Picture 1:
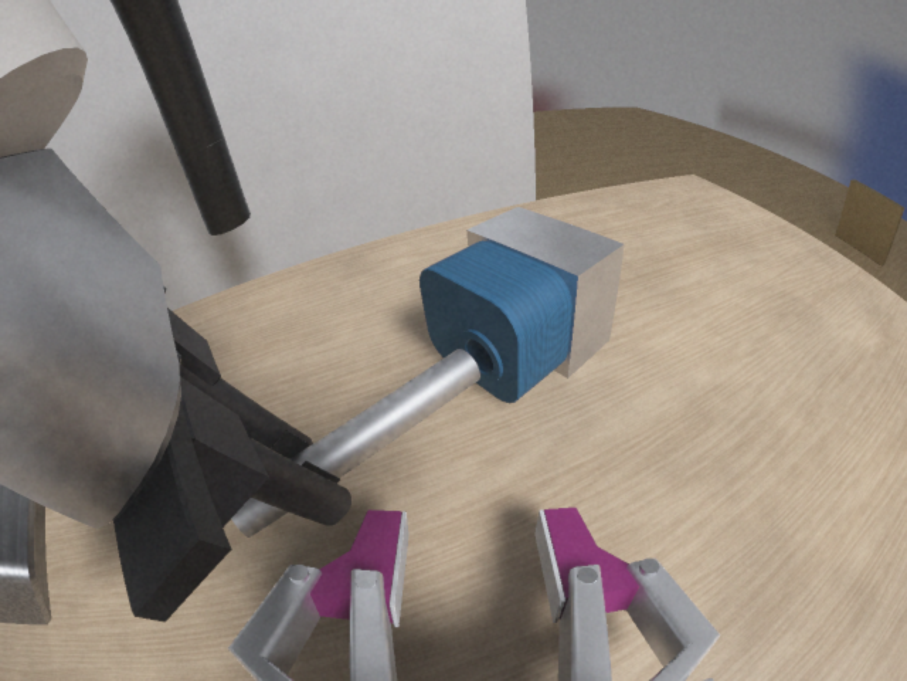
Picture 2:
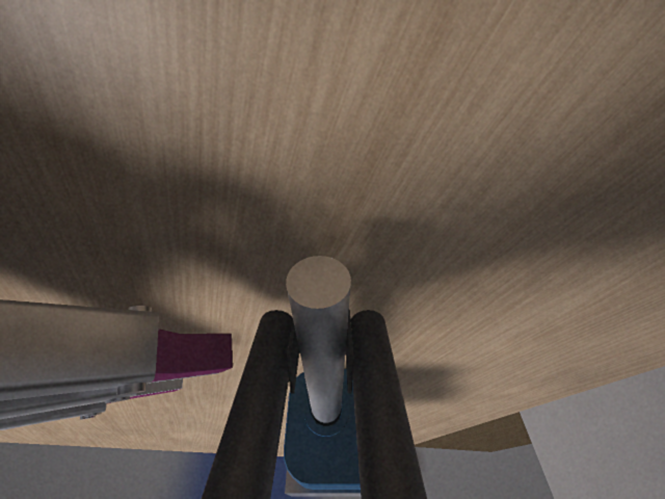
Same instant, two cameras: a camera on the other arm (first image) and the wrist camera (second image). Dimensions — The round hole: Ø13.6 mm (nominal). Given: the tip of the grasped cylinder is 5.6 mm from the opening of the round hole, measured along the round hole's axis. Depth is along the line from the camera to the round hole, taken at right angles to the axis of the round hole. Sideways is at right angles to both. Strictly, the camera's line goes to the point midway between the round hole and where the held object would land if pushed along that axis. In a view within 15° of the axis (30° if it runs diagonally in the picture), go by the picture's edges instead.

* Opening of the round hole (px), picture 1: [478, 357]
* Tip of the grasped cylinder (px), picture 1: [467, 365]
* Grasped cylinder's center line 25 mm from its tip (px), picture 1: [410, 404]
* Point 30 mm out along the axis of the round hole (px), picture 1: [411, 403]
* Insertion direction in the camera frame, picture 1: [0.75, -0.49, 0.44]
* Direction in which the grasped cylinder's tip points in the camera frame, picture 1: [0.75, -0.48, 0.44]
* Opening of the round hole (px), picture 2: [326, 408]
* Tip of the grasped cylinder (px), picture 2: [326, 405]
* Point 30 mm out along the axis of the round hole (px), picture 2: [325, 387]
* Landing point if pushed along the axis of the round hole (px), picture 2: [326, 408]
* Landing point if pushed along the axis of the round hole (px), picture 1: [478, 357]
